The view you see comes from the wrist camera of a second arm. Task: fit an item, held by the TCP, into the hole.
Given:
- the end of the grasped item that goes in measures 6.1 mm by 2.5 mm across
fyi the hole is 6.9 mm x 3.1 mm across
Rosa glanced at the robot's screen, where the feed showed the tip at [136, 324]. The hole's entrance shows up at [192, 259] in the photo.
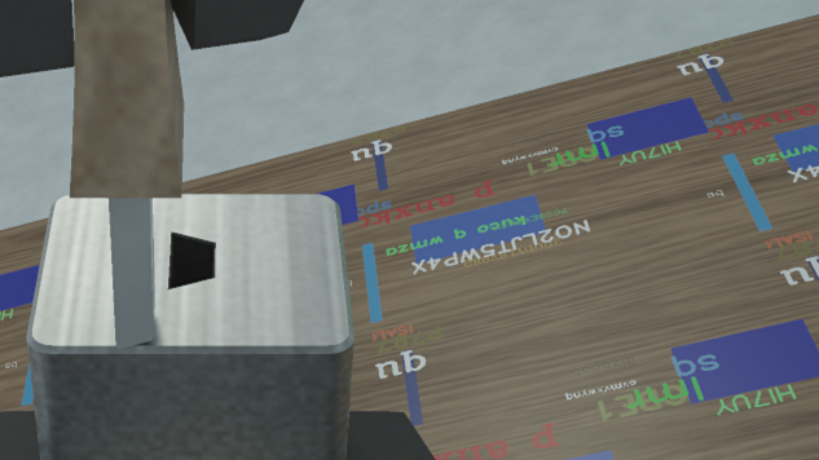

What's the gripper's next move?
Move the item 4 mm to the right and 8 mm further from the camera. Then guide it straight in.
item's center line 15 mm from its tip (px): [129, 138]
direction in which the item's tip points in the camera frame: [-0.01, 0.80, 0.60]
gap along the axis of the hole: 0 mm
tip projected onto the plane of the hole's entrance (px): [136, 326]
